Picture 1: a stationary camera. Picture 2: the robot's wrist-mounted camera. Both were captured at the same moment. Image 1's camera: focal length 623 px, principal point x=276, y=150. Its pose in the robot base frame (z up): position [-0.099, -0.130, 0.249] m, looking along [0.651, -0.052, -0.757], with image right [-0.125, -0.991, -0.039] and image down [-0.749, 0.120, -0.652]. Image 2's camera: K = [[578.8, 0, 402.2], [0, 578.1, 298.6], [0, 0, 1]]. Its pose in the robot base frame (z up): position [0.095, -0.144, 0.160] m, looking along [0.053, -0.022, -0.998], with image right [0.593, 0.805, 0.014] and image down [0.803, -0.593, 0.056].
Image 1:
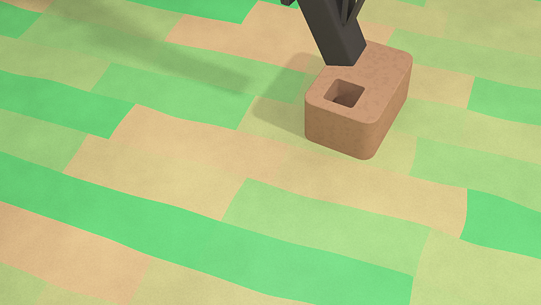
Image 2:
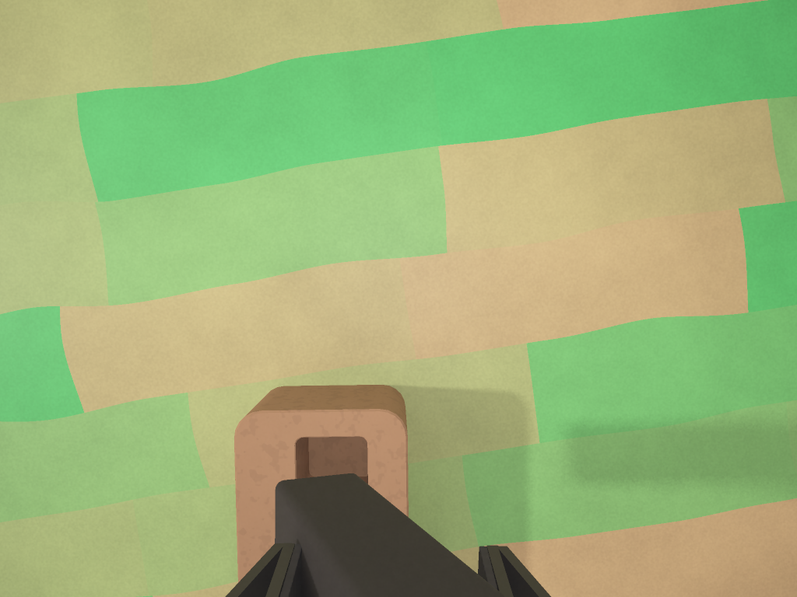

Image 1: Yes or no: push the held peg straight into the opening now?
No. Tilt the held peg's rear end 21° right and 3° towards the camera, pivoting on its tip. Then guide it straight in.

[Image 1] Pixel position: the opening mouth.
x=344, y=92

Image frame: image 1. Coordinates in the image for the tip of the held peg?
x=346, y=55

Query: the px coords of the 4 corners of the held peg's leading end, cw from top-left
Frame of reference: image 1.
x=340, y=45, x=366, y=45, x=353, y=66, x=326, y=65

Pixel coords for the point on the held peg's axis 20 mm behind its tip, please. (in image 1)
x=332, y=21

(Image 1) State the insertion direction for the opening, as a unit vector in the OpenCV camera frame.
[0.04, 0.65, 0.76]

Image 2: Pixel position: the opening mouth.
x=331, y=472

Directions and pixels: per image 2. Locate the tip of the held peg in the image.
x=317, y=518

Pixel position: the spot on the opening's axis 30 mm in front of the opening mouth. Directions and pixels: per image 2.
x=313, y=531

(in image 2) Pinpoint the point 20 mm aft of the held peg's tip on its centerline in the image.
x=347, y=558

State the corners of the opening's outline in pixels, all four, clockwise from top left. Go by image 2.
x=295, y=437, x=367, y=436, x=368, y=507, x=296, y=508

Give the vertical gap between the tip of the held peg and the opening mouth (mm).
24.5

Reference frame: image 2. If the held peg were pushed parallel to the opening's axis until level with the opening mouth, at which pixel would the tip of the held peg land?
x=331, y=472

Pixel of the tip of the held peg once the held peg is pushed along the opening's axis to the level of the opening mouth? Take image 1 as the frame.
x=344, y=92
